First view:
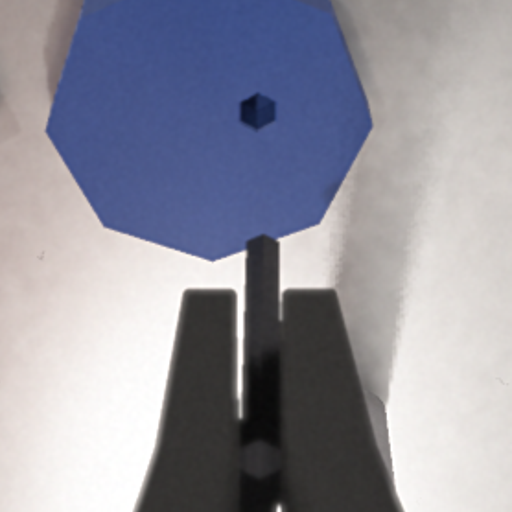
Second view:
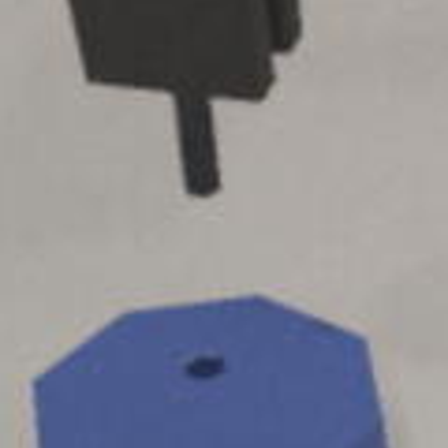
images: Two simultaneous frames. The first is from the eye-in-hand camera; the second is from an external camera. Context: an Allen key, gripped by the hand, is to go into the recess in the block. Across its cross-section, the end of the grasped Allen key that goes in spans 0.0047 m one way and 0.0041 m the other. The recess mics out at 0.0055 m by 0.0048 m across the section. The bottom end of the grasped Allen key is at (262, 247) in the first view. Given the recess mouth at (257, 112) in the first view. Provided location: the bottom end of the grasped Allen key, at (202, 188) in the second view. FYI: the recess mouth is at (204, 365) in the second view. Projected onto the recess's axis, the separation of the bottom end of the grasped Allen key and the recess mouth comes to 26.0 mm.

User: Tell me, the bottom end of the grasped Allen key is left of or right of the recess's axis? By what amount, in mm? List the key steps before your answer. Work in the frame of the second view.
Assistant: Leading end at (202, 188), recess at (204, 365)
Gap along the axis ≈ 26.0 mm
Pushed straight in, it lands at (233, 368)
Its miss has a component of 27.2 px right
Scale that way ≈ 8.11 px/mm
Offset = 27.2 / 8.11 = 3.4 mm
Answer: 3.4 mm right
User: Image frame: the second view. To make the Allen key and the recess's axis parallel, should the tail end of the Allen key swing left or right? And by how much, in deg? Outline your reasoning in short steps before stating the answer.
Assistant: Leading end at (202, 188)
10 mm back along its center line: (193, 116)
If it were straight, that would be at (190, 113)
The difference has a component of 3.2 px right
At about 8.76 px/mm, that's 3.2 / 8.76 = 0.4 mm
Its tail end leans asin(0.4 / 10) = 2° that way, so its leading end points left
Answer: 2° left
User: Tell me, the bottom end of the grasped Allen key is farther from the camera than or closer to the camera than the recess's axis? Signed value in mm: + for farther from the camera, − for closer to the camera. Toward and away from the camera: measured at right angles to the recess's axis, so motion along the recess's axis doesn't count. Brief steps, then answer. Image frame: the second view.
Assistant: The second view: leading end at (202, 188), recess at (204, 365)
The first view: leading end at (262, 247), recess at (257, 112)
Let g be the gap along the axis, d the offset away from the second view's camera, and s the offset to the right in the second view
s ≈ 3.4 mm
In the second view it looks 20.4 mm out along the axis: 0.81 g + 0.58 d = 20.4
In the first view it looks -0.1 mm across the axis (right is positive): 0.94 d + 0.34 s = -0.1
Solving: g = 26.1 mm, d = -1.3 mm
Answer: -1.3
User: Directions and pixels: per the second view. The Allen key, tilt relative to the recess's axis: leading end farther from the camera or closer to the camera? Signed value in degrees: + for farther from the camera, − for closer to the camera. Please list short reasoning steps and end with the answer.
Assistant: If it were straight, the Allen key would be seen about 58° from end-on
It's seen about 54° from end-on
Its tail end leans 58 - 54 = 4° closer to the camera, so its leading end points farther from the camera
Answer: +4
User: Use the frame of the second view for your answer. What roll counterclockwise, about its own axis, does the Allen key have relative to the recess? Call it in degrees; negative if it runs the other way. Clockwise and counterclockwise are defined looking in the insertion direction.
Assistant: -1
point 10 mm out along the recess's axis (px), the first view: (259, 151)
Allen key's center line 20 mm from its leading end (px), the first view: (260, 365)
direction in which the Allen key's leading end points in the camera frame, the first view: [0.04, -0.73, 0.68]
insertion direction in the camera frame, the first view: [0.00, -0.69, 0.72]
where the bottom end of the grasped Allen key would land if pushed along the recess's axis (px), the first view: (257, 136)
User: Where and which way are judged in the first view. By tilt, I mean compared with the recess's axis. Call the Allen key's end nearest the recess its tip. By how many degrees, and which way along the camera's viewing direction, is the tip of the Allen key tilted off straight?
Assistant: 3° toward the camera
